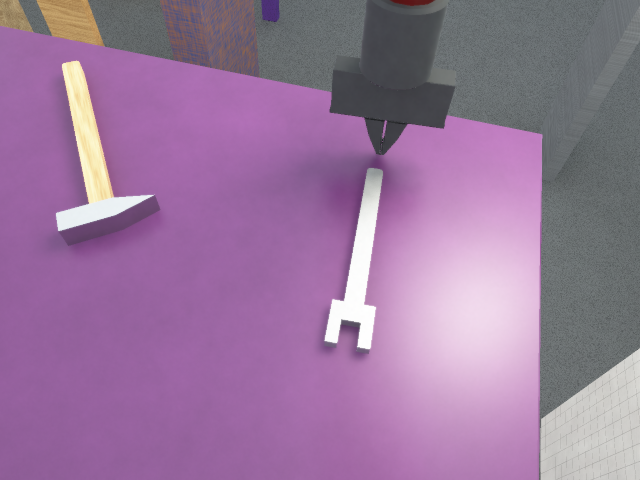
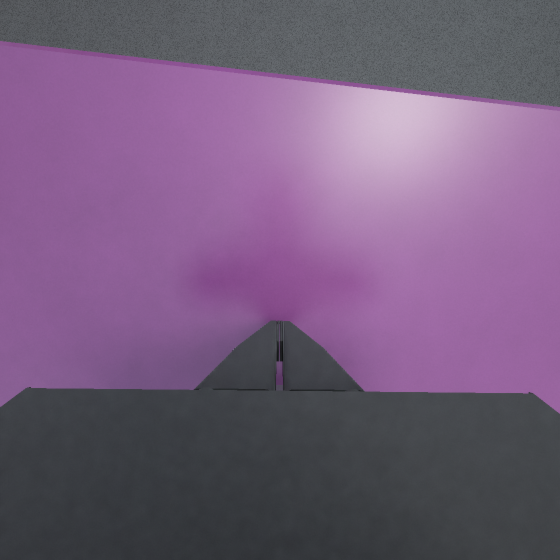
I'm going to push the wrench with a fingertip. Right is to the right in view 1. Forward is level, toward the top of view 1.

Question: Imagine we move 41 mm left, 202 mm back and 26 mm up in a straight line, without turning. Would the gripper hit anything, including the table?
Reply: Yes
